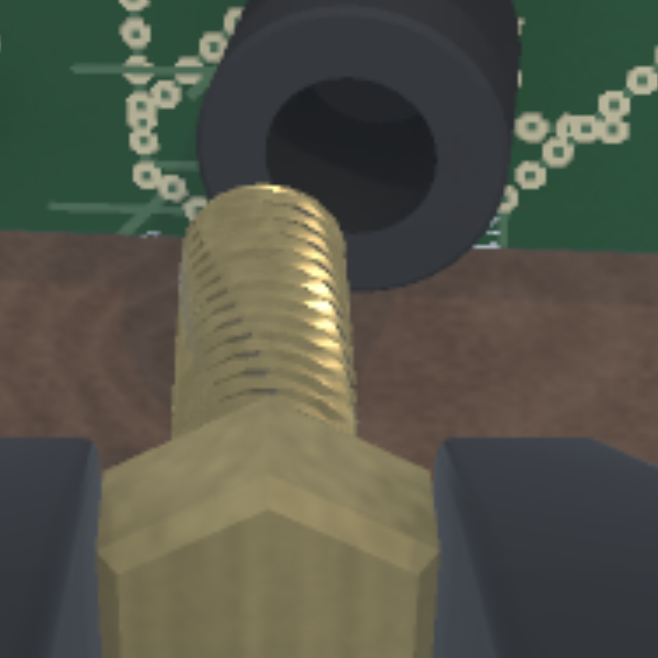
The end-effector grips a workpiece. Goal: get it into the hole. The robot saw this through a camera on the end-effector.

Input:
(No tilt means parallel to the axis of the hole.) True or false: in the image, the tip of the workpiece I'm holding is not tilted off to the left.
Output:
False
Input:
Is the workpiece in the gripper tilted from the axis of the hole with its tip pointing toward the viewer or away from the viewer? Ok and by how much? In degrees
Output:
Toward, 3 degrees
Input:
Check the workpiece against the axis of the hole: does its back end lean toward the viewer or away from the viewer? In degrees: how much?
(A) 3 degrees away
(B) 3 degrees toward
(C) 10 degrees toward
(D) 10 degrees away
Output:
A
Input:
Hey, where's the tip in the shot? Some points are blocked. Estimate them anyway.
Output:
(262, 249)
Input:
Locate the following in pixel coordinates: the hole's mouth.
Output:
(350, 157)
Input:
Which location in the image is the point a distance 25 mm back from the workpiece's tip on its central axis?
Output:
(267, 620)
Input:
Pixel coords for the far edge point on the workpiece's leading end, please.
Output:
(244, 312)
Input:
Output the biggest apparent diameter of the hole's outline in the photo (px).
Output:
172 px
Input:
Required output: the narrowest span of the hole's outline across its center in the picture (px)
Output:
154 px
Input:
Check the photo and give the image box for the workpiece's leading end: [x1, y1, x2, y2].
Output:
[183, 182, 341, 314]
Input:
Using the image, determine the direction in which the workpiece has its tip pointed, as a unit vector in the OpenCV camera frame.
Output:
[0.00, -0.54, 0.84]
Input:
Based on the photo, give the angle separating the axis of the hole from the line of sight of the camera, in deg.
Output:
26 degrees
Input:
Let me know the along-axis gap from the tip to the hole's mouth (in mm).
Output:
11 mm
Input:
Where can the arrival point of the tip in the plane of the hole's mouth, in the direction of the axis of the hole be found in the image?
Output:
(295, 149)
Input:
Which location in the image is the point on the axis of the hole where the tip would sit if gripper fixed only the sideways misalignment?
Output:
(323, 258)
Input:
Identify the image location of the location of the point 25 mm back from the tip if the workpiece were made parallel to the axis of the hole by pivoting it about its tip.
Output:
(159, 567)
